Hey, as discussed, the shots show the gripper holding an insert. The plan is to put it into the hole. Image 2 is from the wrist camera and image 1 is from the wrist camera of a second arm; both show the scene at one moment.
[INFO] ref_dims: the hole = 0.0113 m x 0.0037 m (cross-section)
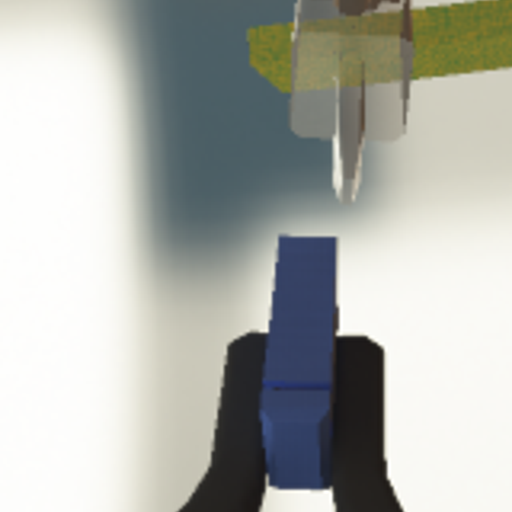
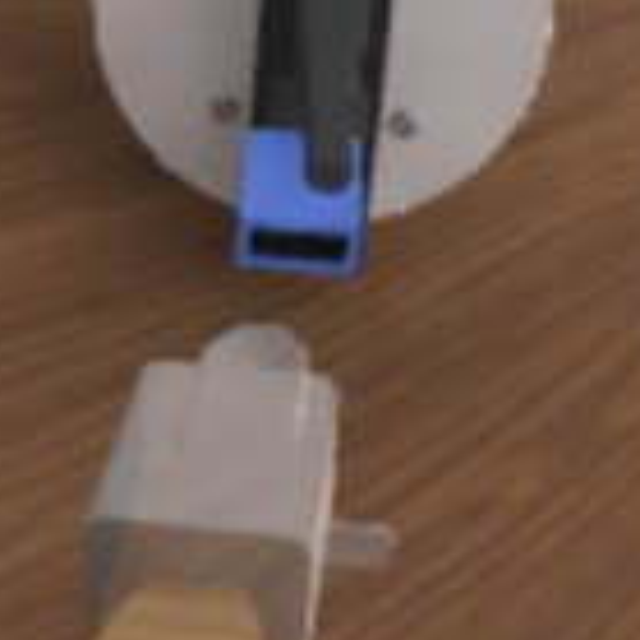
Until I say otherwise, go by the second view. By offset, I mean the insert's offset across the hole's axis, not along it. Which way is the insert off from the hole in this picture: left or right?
left

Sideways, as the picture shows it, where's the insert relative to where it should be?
Too far left

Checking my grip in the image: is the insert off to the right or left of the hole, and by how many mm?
Left, 3 mm

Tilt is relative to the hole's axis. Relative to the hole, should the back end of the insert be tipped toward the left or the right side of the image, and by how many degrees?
Toward the right side, 5.1 degrees

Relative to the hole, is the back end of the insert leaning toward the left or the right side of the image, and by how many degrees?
Toward the left side, 5.1 degrees

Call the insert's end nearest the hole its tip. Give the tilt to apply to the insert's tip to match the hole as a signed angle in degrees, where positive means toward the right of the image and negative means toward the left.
-5.1°

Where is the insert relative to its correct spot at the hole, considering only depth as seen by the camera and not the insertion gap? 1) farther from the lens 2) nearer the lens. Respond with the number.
1

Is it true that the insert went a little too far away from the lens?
Yes

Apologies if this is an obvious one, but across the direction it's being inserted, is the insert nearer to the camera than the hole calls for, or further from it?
further
